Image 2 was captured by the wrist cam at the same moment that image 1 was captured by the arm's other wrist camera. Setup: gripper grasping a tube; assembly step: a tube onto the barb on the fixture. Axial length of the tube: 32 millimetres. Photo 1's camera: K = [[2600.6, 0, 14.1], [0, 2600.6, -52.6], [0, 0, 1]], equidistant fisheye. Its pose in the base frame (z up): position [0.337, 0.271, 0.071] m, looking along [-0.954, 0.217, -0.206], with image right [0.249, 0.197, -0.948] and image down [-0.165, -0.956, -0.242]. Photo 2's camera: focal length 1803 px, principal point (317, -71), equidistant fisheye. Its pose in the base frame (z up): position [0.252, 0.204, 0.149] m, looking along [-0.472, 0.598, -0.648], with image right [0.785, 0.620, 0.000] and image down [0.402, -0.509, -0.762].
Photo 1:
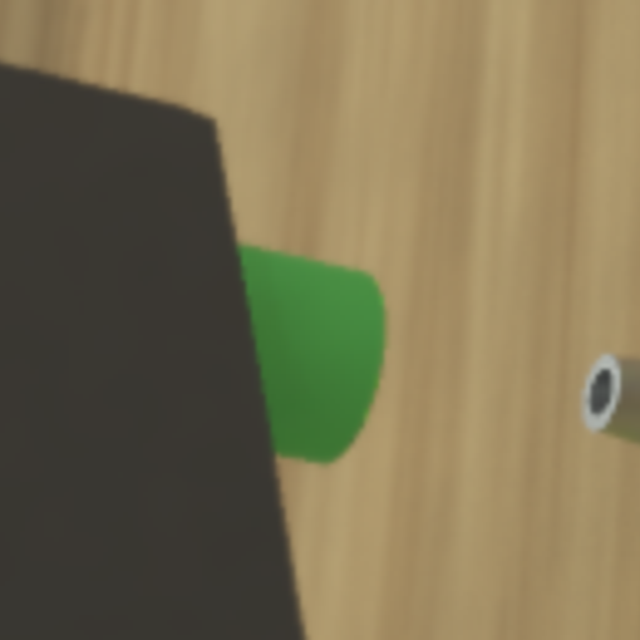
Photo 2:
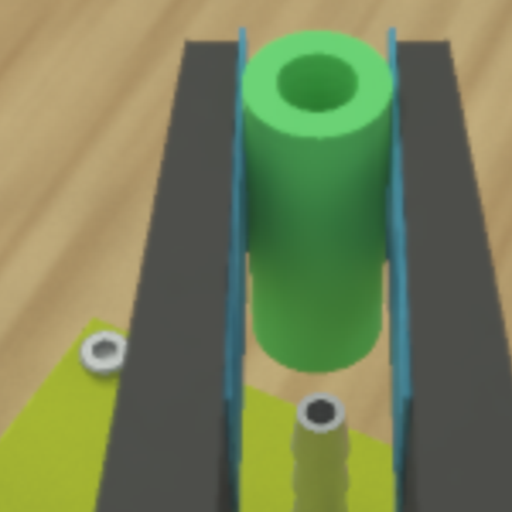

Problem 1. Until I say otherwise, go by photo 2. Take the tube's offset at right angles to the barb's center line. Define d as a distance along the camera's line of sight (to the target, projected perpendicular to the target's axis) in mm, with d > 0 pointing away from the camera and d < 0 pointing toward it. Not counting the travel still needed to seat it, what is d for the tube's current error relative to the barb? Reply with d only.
-2.1
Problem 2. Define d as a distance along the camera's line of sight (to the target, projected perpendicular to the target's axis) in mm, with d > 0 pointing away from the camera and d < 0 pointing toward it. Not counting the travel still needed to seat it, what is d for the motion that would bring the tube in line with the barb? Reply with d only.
2.1
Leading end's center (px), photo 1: (346, 368)
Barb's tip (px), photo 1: (601, 392)
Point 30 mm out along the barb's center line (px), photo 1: (165, 299)
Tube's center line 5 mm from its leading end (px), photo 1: (271, 352)
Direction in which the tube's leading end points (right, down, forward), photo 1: [0.95, 0.24, 0.21]
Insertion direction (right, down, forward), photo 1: [0.95, 0.24, 0.21]
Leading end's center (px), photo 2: (317, 323)
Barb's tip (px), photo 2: (320, 411)
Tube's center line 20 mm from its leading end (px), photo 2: (317, 182)
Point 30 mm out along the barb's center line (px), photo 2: (321, 224)
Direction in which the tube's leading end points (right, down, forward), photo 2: [0.00, 0.76, 0.65]
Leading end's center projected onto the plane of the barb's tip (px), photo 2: (317, 429)
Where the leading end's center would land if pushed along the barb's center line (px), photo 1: (603, 421)
